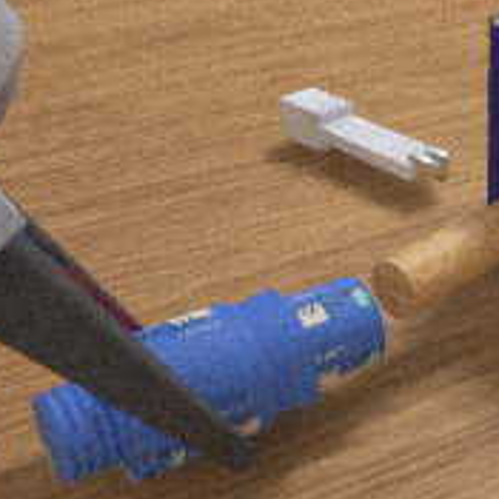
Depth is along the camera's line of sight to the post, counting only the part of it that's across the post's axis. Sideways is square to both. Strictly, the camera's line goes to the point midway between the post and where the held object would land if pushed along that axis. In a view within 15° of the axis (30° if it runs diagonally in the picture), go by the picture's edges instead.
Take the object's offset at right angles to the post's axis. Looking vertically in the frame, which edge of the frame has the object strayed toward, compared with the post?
The bottom edge
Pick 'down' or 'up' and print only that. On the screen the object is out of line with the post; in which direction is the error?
down
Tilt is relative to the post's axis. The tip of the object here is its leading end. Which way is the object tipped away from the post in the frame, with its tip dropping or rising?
dropping
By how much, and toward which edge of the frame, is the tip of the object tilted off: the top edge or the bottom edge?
7° toward the bottom edge
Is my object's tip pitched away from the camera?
No.
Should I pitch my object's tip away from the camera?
Yes.
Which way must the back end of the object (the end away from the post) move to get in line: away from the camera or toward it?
Toward it
